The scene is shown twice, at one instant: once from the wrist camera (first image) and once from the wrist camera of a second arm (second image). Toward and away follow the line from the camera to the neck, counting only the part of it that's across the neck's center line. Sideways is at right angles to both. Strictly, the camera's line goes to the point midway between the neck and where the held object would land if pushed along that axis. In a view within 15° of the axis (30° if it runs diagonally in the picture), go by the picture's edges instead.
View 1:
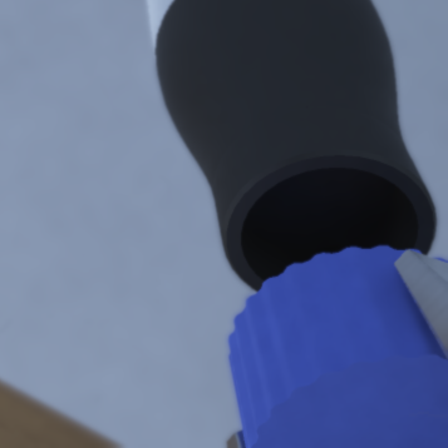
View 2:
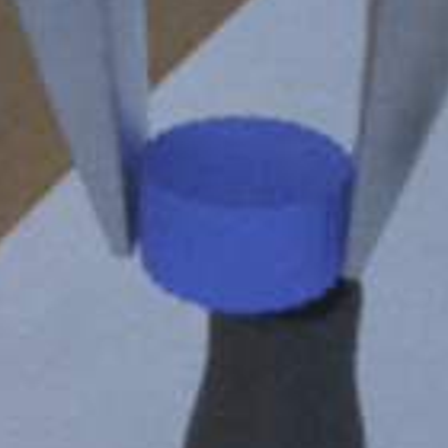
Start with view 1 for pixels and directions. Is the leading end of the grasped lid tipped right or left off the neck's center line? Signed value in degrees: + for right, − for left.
-1

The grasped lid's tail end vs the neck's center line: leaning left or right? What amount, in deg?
right, 1 degree

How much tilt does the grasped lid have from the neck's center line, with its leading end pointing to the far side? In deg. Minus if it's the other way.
-1

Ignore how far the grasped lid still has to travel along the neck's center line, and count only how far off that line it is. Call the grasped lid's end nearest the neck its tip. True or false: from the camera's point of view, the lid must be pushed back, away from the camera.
False
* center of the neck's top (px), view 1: [327, 235]
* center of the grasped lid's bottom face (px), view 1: [359, 344]
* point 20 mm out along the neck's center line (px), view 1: [371, 365]
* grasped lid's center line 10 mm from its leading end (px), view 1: [385, 415]
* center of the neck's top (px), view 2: [286, 284]
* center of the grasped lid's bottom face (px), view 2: [241, 253]
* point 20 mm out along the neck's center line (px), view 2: [293, 166]
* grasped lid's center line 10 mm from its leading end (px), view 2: [243, 192]
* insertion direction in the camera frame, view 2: [-0.02, 0.88, 0.48]
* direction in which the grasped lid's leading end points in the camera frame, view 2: [-0.02, 0.87, 0.50]
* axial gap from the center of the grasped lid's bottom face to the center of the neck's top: 8.7 mm
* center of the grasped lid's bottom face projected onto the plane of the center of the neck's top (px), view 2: [240, 304]
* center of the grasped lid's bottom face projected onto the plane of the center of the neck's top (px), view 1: [342, 291]

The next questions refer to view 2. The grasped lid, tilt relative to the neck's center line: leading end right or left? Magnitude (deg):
0 degrees

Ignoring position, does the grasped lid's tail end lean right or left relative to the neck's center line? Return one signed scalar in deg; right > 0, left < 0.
0
